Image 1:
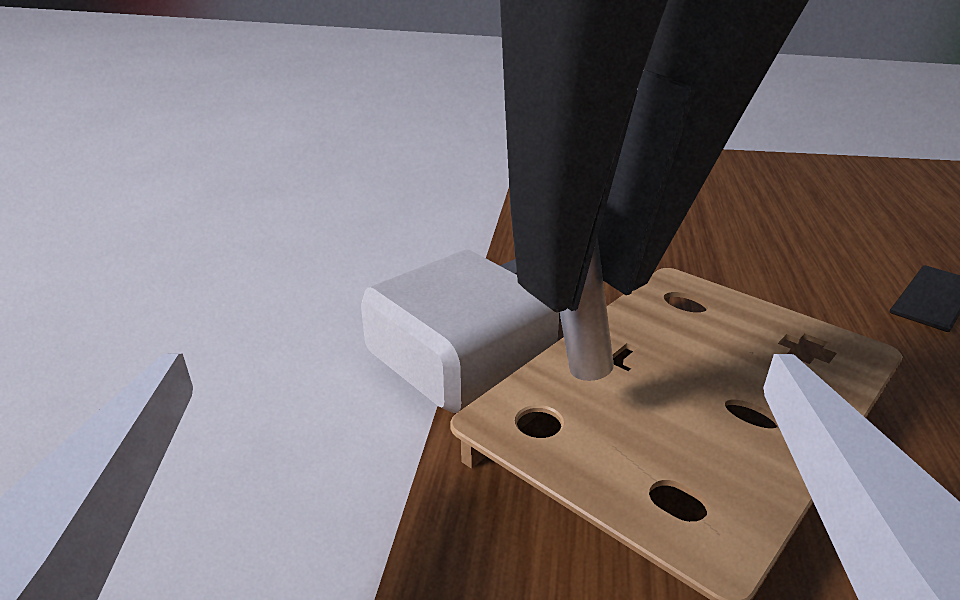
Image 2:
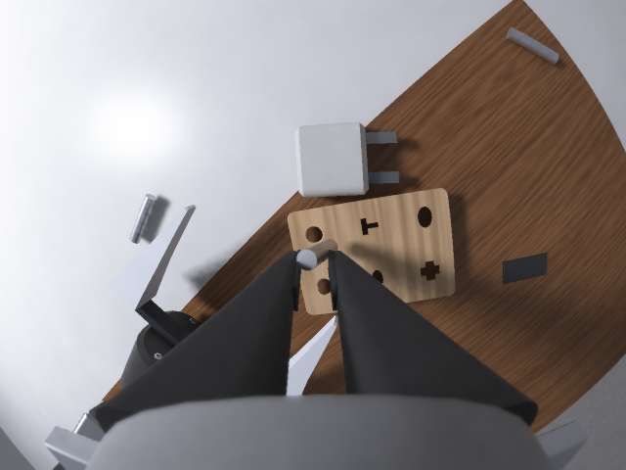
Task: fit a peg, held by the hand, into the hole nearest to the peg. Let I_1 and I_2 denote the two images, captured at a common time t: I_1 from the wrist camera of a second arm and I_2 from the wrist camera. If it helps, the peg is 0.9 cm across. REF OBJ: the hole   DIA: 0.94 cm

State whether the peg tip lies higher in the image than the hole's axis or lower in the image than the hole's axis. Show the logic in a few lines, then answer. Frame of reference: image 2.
Leading end at [329, 247], hole at [314, 234]
Gap along the axis ≈ 12.1 mm
Pushed straight in, it lands at [331, 242]
Its miss has a component of 6.6 px toward the bottom of the picture
Scale that way ≈ 1.71 px/mm
Offset = 6.6 / 1.71 = 3.9 mm
Answer: Lower

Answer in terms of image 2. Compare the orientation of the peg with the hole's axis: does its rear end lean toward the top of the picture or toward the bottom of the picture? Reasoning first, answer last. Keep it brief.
Leading end at [329, 247]
30 mm back along its center line: [312, 257]
If it were straight, that would be at [324, 264]
The difference has a component of 6.7 px toward the top of the picture
At about 2.18 px/mm, that's 6.7 / 2.18 = 3.1 mm
Its rear end leans asin(3.1 / 30) = 6° that way, so its leading end points toward the bottom of the picture
Answer: Up

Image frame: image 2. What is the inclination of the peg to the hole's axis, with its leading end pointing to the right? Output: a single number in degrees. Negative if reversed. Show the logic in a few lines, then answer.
Leading end at [329, 247]
30 mm back along its center line: [312, 257]
If it were straight, that would be at [324, 264]
The difference has a component of 11.8 px to the left
At about 2.27 px/mm, that's 11.8 / 2.27 = 5.2 mm
Its rear end leans asin(5.2 / 30) = 10° that way, so its leading end points to the right
Answer: 10
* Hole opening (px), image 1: [539, 421]
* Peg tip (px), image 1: [591, 366]
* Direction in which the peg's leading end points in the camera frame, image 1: [0.20, 0.82, 0.53]
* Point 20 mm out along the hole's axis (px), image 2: [309, 243]
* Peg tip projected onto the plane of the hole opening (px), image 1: [586, 411]
